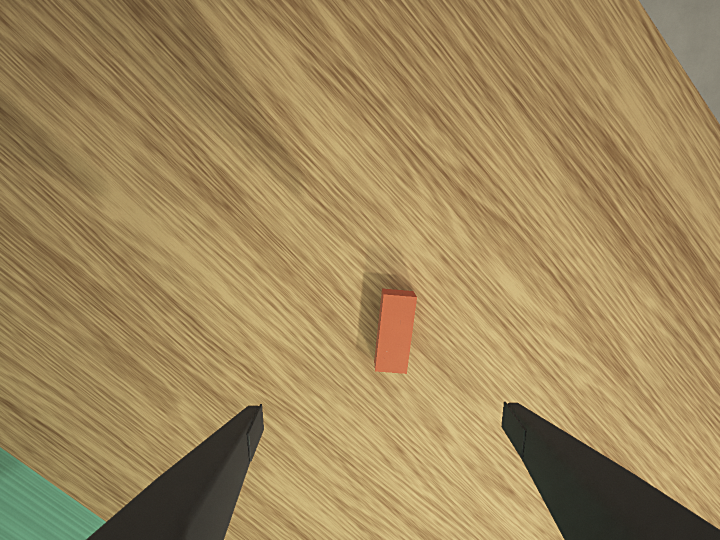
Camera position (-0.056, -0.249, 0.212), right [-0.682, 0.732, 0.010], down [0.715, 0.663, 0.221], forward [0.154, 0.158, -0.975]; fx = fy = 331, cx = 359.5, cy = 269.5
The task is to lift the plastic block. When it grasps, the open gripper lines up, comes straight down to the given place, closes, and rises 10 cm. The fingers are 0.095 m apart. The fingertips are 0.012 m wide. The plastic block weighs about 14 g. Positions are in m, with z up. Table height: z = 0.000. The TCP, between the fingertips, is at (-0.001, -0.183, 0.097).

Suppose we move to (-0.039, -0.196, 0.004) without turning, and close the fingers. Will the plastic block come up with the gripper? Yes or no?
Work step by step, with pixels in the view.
Open fingertips: (325, 273) and (471, 272)
Their height above the table: 0.004 m
Way in: clear.
Between the pads: nothing. They close 0.006 m to the side of it.
Answer: No
